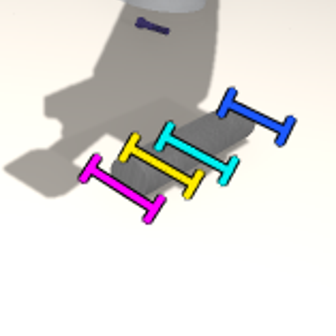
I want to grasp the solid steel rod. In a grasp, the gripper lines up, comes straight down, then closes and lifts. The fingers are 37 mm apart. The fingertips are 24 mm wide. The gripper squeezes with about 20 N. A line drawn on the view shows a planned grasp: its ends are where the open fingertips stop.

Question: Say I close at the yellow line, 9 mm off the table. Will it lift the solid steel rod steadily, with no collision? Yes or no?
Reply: Yes
